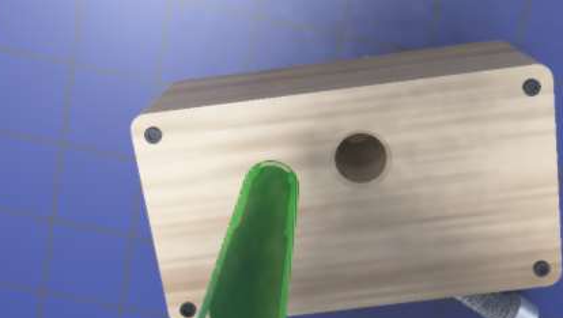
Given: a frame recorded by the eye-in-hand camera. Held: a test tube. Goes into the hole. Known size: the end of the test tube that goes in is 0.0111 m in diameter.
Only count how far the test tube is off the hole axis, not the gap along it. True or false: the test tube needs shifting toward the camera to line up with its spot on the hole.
False

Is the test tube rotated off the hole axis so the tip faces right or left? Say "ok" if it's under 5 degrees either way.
ok
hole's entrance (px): (361, 159)
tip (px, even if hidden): (271, 185)
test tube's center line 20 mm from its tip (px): (263, 223)
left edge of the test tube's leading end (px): (246, 185)
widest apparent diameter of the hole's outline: 53 px
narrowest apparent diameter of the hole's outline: 50 px
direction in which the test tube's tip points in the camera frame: [0.00, -0.28, 0.96]
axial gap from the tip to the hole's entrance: 43.9 mm
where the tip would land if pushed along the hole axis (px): (283, 129)
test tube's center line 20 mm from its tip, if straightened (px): (263, 223)
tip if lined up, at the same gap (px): (370, 223)
